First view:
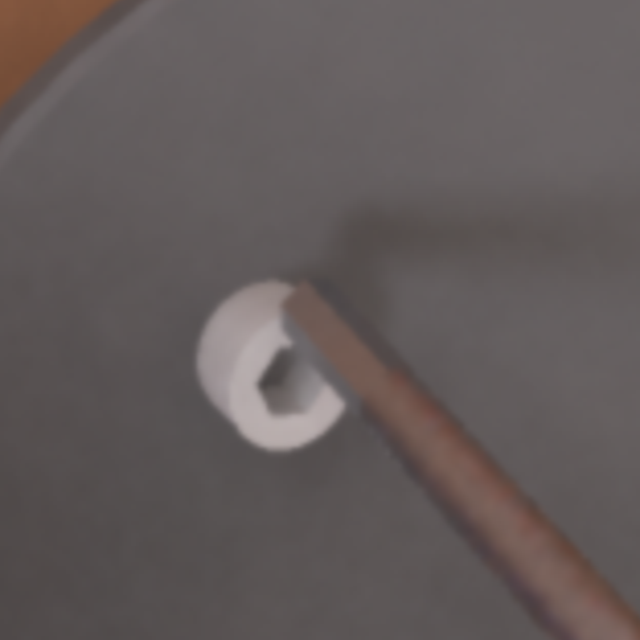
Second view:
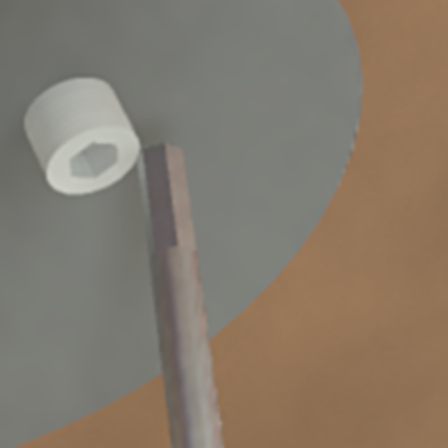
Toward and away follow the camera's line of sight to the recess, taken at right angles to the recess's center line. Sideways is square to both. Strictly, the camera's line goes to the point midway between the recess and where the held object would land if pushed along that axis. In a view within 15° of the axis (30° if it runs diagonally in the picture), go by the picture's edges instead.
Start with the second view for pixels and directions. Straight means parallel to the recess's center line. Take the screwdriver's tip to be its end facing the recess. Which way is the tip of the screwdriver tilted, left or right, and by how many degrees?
Right, 17 degrees
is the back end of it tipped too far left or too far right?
left
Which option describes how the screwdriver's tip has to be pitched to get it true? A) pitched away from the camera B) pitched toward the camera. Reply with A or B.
A
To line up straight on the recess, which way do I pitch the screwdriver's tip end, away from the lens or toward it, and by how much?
Away from the lens, 7°
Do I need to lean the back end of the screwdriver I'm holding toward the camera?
Yes.
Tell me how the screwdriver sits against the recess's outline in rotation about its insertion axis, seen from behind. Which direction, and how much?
Clockwise, 11 degrees
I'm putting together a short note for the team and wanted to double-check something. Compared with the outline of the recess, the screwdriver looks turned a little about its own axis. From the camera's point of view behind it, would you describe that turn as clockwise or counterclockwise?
Clockwise
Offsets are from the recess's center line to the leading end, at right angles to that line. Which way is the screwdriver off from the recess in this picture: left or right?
right
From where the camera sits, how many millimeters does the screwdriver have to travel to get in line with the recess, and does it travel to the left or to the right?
5.4 mm, to the left
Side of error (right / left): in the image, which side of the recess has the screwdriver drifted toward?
Right
